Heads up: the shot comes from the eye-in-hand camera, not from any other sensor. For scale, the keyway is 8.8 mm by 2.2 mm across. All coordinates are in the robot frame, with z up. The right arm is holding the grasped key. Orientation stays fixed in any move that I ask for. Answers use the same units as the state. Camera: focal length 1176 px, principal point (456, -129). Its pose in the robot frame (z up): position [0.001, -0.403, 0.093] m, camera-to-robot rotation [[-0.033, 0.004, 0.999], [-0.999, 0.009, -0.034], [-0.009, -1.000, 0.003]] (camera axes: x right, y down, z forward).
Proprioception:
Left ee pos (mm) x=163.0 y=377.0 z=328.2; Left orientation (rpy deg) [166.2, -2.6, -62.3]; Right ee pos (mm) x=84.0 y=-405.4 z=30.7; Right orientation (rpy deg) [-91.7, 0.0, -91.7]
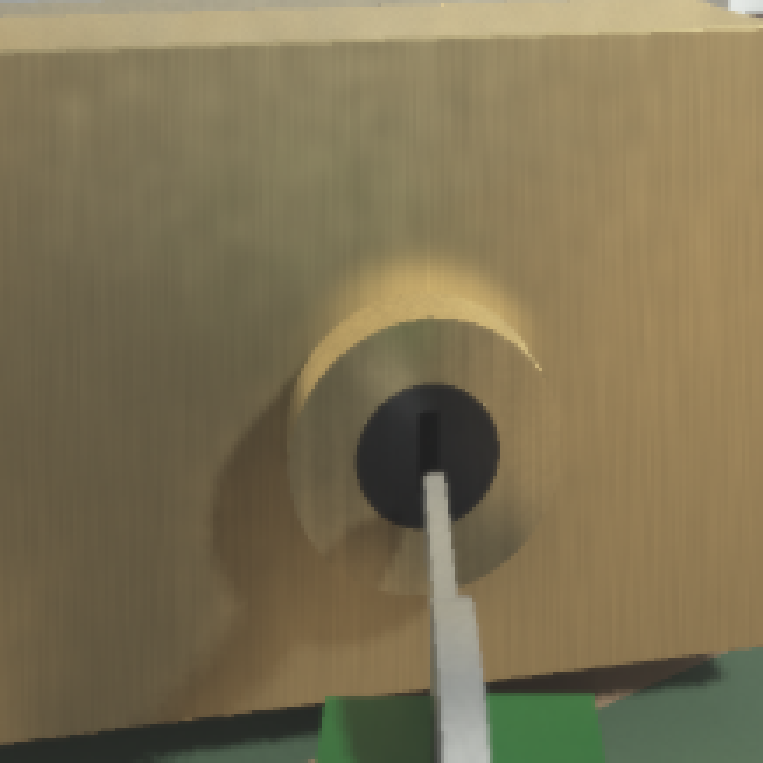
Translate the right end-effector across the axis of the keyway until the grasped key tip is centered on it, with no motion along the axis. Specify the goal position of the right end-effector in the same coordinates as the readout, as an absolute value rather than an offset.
x=84.0 y=-405.4 z=33.4
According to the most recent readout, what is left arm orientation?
[166.2, -2.6, -62.3]
